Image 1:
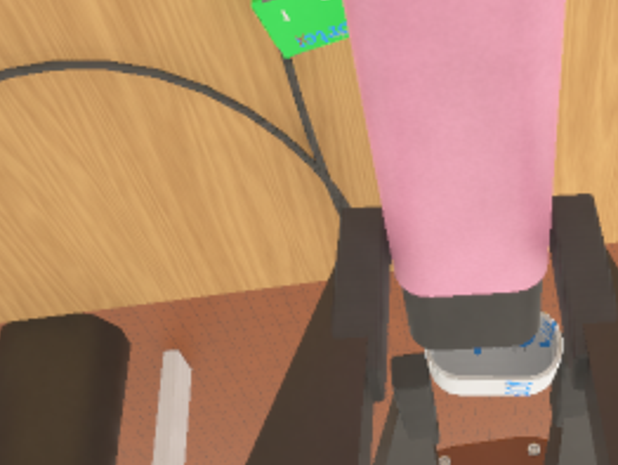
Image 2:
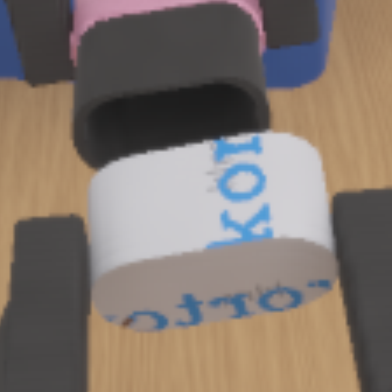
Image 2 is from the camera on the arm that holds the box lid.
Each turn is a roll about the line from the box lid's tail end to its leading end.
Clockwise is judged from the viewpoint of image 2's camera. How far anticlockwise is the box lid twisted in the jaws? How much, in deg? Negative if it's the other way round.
9
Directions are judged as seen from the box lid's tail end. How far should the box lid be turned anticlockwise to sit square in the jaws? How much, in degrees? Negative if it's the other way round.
-9
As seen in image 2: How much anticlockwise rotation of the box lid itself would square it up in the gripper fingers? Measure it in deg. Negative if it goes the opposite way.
-9
